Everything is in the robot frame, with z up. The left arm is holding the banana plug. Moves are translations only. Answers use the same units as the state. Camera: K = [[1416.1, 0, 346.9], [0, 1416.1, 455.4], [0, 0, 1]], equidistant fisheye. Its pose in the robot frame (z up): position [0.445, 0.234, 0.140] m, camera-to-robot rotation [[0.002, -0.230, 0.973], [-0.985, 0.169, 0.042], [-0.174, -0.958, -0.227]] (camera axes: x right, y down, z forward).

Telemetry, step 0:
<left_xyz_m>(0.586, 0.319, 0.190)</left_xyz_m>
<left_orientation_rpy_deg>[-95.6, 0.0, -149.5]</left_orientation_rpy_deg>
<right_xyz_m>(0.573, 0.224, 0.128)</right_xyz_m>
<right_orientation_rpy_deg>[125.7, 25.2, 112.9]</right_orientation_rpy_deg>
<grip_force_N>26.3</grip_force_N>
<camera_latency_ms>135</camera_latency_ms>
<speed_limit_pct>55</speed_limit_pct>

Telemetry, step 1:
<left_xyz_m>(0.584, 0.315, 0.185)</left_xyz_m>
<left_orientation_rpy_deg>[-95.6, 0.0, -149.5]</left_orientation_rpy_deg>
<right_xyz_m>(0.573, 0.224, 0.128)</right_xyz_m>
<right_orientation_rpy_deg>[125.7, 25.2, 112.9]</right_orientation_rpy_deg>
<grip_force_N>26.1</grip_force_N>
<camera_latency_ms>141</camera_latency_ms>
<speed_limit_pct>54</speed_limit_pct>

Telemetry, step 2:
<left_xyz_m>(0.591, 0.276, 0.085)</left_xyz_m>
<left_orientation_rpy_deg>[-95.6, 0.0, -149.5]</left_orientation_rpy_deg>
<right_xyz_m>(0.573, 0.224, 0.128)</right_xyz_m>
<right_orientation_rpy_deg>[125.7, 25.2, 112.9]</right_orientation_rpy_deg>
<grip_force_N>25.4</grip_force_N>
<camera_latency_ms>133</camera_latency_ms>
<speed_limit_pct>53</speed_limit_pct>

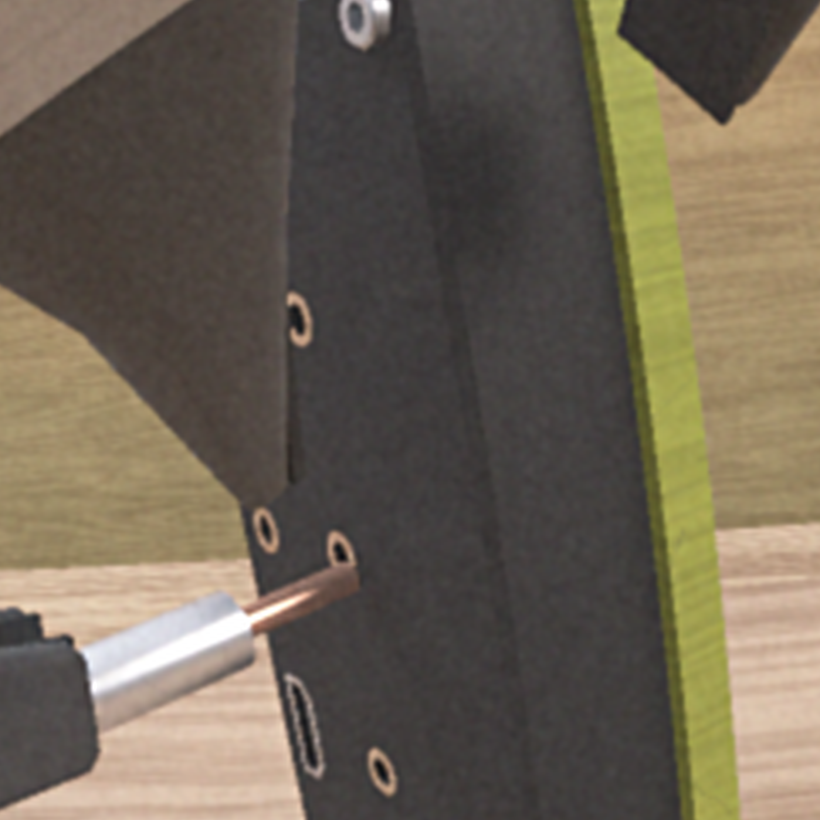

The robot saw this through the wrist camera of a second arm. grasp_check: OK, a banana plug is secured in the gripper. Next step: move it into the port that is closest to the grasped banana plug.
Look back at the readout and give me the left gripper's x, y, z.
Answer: (0.591, 0.276, 0.085)
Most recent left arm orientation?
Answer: [-95.6, 0.0, -149.5]
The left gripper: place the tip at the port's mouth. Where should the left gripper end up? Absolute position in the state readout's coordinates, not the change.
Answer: (0.597, 0.277, 0.086)
